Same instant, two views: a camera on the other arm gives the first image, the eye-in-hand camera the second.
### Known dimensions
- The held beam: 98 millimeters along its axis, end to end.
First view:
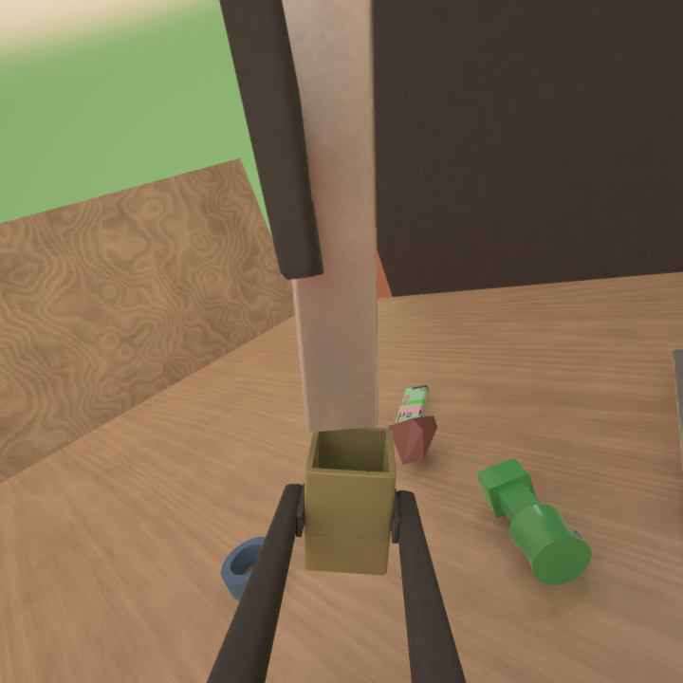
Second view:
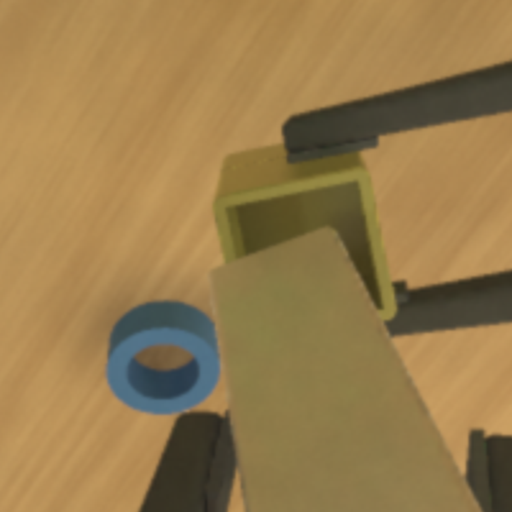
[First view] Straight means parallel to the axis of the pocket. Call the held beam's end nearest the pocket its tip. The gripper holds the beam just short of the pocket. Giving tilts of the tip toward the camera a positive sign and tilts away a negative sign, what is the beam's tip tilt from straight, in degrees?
-5°
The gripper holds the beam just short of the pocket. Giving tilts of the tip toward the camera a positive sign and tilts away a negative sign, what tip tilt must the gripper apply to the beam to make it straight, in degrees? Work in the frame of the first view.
+5°
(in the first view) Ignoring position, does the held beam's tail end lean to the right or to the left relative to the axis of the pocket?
Left
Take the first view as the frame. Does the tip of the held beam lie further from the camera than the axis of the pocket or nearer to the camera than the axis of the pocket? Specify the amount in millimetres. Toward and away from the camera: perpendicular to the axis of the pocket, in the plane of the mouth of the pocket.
Further, 3.2 mm
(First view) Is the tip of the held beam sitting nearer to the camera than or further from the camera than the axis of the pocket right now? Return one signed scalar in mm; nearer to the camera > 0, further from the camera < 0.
-3.2
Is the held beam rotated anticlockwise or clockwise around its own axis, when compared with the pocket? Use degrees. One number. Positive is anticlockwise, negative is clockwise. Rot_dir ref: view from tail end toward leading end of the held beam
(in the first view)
+7
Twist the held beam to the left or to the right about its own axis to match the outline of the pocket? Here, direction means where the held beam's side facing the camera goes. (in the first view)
Left
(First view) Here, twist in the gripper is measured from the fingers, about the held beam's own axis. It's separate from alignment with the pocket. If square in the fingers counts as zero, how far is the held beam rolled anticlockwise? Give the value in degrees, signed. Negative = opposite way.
+22
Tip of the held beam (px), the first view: (340, 408)
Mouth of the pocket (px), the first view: (351, 448)
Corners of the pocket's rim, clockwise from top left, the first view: (319, 426), (386, 430), (389, 472), (311, 467)
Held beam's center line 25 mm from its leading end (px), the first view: (335, 330)
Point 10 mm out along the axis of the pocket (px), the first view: (353, 418)
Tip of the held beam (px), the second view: (291, 308)
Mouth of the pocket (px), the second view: (305, 258)
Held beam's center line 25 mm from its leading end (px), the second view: (314, 378)
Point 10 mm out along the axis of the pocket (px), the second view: (306, 276)
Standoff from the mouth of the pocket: 11.1 mm
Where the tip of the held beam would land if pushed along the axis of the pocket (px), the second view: (290, 286)
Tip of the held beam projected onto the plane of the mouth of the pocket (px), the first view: (339, 441)
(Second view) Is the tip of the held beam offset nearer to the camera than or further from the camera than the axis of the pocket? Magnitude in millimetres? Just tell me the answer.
Further, 4.3 mm
